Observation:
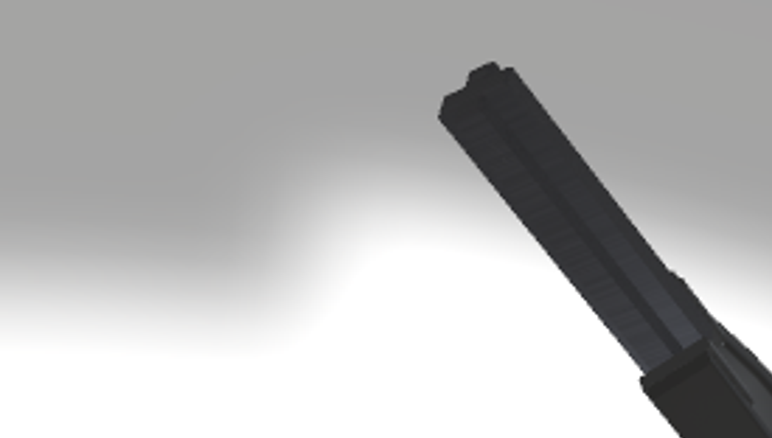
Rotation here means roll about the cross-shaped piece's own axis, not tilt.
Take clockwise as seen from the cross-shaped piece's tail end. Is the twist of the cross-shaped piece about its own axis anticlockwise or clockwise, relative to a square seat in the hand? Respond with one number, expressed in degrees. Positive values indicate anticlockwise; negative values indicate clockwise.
19

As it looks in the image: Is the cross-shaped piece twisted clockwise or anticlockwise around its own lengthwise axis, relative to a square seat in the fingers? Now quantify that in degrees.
Clockwise, 19 degrees

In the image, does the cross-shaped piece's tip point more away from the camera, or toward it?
Toward

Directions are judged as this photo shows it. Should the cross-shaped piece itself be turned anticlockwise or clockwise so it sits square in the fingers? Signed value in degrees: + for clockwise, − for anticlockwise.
-19
